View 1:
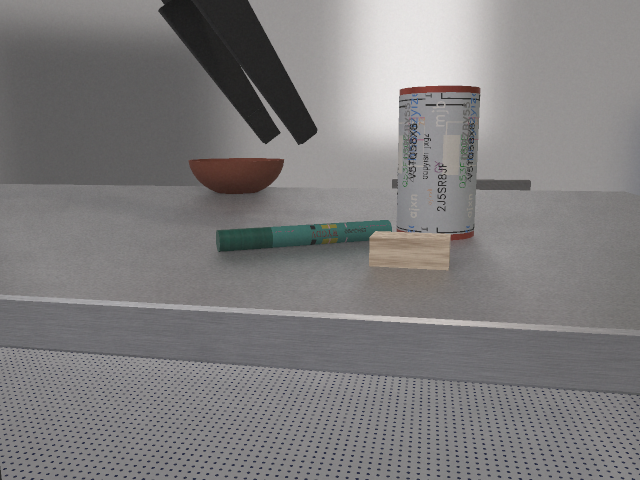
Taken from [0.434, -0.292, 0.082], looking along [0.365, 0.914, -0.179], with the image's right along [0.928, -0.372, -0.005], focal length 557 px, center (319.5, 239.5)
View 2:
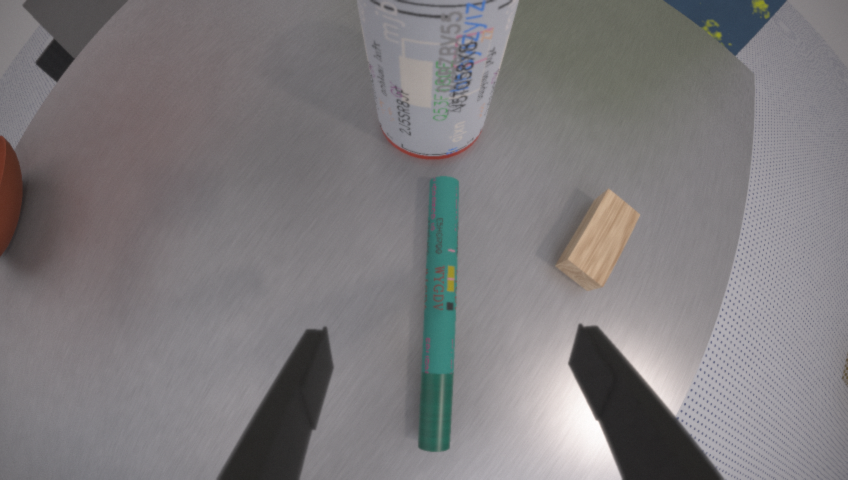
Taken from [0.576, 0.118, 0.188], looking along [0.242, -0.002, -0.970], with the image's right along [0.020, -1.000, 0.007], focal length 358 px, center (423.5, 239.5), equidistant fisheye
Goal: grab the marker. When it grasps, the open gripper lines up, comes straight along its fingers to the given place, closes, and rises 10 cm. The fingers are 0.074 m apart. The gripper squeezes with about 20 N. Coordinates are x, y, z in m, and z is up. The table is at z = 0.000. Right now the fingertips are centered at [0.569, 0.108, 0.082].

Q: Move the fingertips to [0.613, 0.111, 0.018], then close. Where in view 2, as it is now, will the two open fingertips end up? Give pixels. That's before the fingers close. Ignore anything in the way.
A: [362, 249] and [512, 249]

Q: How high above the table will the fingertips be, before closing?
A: 0.018 m

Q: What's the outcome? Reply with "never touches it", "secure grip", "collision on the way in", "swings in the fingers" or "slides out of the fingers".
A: slides out of the fingers

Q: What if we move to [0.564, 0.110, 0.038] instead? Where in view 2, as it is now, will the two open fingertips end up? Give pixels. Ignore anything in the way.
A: [351, 354] and [527, 353]
